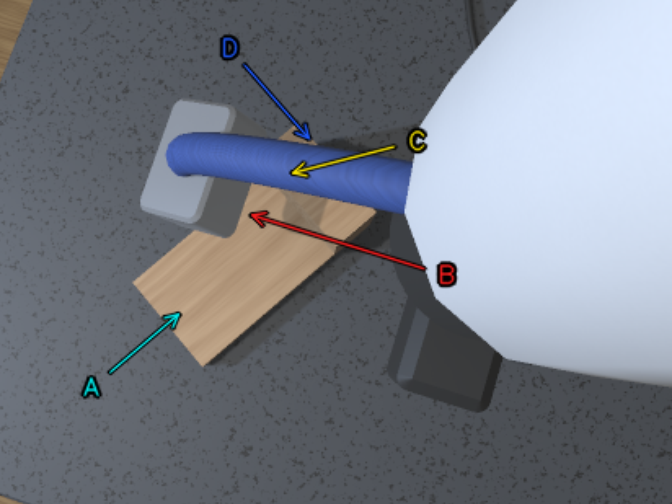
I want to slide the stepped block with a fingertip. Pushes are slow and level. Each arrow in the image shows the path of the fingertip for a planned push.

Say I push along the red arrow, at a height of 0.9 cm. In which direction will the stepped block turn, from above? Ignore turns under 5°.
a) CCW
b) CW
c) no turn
a
